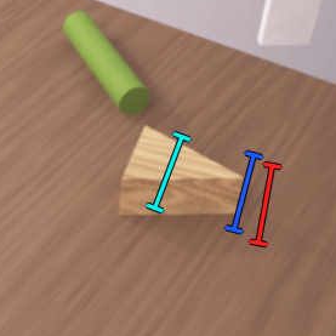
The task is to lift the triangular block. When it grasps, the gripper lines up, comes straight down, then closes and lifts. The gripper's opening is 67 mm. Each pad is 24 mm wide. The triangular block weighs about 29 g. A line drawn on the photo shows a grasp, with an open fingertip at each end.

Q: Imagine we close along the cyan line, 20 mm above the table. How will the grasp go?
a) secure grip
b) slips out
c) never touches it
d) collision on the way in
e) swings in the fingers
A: a
